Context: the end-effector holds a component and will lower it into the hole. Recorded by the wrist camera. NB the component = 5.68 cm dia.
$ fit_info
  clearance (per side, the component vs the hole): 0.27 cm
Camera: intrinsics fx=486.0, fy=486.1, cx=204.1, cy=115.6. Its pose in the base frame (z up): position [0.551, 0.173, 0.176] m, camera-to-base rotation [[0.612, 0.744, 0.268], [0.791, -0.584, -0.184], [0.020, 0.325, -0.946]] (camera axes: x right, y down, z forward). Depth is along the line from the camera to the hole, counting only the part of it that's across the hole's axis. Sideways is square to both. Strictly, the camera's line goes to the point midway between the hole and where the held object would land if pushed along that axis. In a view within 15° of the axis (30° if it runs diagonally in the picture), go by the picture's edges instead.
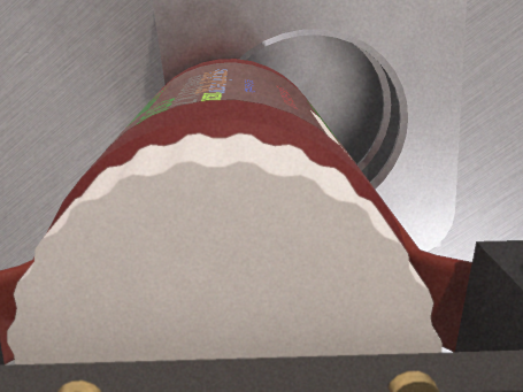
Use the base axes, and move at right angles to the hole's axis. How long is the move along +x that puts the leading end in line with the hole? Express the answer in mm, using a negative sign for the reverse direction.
13
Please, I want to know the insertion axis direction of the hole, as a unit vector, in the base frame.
[0.00, 0.00, -1.00]
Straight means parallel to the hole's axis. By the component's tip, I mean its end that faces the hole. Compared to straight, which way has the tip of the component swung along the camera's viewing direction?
Away from the camera
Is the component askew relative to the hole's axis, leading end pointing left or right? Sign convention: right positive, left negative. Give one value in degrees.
2.1
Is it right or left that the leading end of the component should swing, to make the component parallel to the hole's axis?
Left
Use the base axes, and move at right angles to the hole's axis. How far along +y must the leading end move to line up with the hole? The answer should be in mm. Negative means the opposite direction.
22
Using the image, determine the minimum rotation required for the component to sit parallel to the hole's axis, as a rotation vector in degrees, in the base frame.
[0, 8, 0]
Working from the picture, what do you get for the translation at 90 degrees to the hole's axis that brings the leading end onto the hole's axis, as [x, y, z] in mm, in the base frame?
[13.0, 22.3, 0.0]
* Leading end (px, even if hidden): (229, 147)
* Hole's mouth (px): (306, 130)
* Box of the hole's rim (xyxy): [211, 35, 401, 214]
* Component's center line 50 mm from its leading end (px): (226, 213)
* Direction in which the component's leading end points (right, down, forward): [0.06, -0.22, 0.97]
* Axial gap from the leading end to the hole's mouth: 6 mm
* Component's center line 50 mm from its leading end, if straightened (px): (245, 235)
